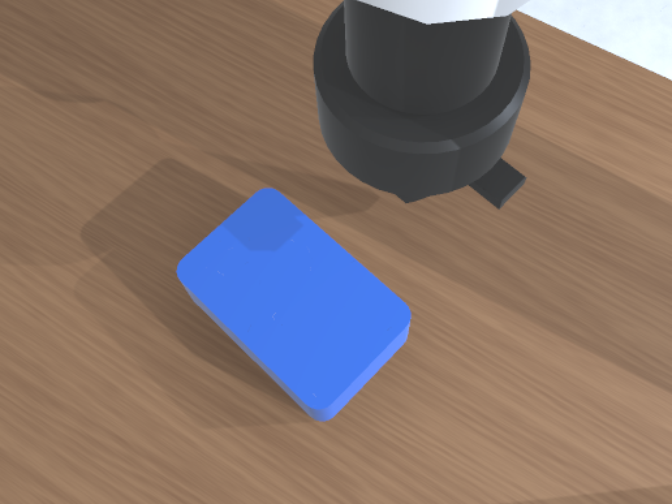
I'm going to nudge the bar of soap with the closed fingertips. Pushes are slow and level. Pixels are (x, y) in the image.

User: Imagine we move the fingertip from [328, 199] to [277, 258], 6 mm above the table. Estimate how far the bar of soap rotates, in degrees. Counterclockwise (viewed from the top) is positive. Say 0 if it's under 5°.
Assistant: 12
